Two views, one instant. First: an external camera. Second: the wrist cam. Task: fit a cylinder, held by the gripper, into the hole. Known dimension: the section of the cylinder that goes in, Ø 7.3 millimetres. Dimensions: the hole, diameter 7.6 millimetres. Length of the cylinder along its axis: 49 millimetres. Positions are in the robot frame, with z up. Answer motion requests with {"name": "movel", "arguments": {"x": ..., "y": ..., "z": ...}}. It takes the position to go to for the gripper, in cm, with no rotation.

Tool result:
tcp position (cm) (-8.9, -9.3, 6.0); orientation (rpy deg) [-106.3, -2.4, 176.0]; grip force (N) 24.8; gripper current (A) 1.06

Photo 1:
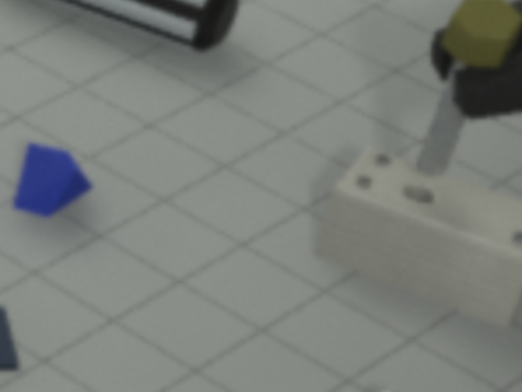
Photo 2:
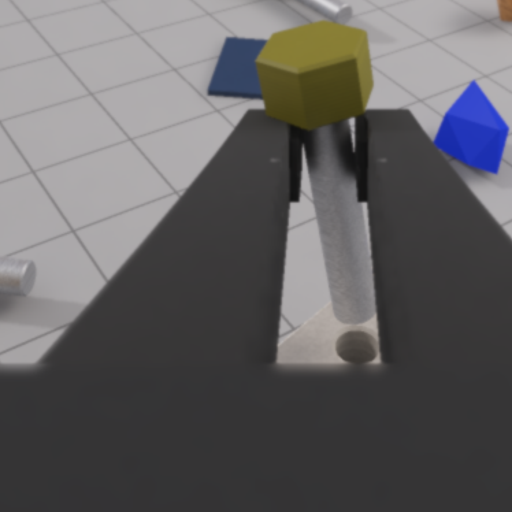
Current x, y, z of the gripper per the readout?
(-8.9, -9.3, 6.0)
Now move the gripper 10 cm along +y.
{"name": "movel", "arguments": {"x": -8.9, "y": 0.7, "z": 6.0}}
